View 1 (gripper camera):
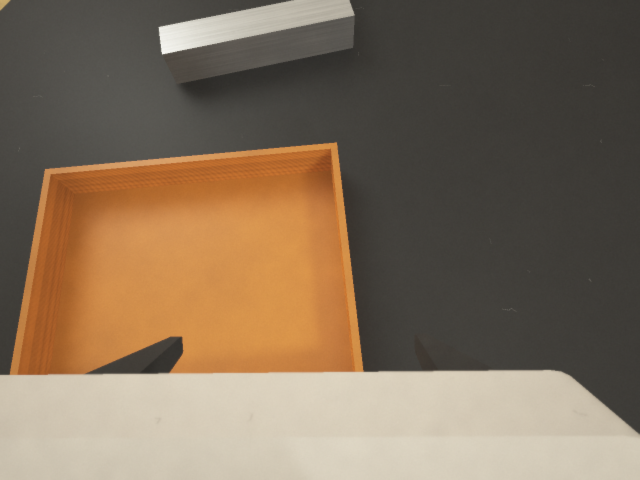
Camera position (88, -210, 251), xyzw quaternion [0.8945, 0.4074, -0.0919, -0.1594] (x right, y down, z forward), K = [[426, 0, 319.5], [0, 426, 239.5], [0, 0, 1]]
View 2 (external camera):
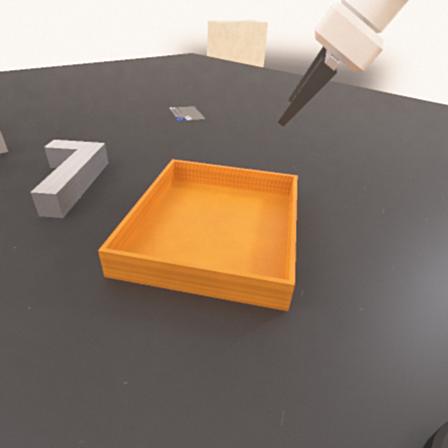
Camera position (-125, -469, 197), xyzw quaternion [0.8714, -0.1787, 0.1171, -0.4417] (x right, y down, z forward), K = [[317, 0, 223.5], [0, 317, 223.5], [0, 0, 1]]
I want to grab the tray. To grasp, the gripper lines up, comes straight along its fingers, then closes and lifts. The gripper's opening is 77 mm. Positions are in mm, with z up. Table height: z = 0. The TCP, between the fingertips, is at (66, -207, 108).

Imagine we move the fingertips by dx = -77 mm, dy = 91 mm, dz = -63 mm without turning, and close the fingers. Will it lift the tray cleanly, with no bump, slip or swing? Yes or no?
No

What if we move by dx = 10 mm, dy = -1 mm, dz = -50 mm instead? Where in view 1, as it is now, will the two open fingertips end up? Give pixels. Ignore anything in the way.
(231, 378) and (409, 376)

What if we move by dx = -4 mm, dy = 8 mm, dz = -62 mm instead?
(236, 344) and (398, 342)

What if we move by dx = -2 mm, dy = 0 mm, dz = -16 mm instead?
(194, 345) and (402, 343)

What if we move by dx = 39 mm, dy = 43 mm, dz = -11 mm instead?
(355, 350) and (578, 348)

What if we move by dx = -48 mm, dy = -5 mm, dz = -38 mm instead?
(141, 281) and (313, 278)

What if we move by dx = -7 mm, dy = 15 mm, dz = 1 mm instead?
(207, 298) and (432, 295)

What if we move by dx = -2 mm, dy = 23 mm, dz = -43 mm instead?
(255, 318) and (431, 316)
